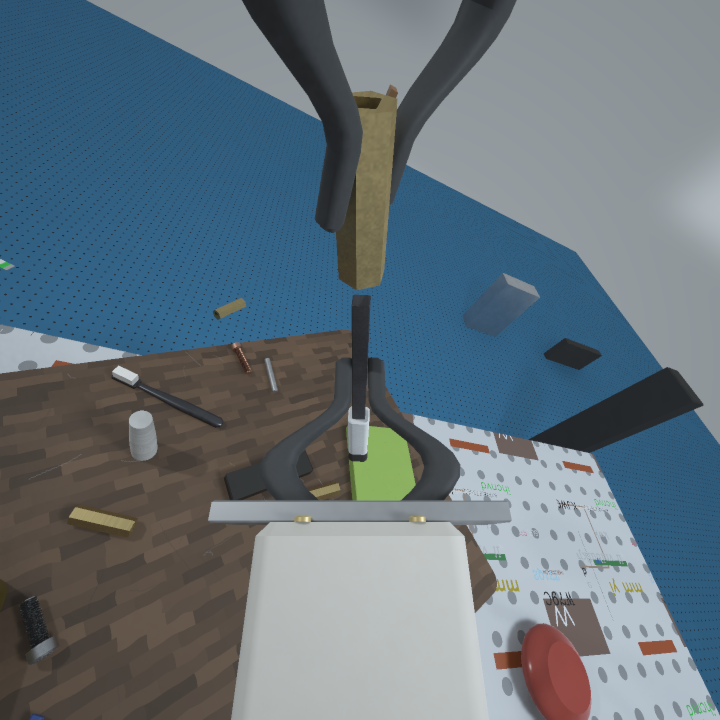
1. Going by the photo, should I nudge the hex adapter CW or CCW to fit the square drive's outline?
Nudge it 9.2° CCW.
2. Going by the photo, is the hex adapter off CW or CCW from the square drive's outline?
It's off 9.2° CW.
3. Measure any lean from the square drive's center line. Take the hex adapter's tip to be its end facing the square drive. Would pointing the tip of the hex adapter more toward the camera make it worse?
No
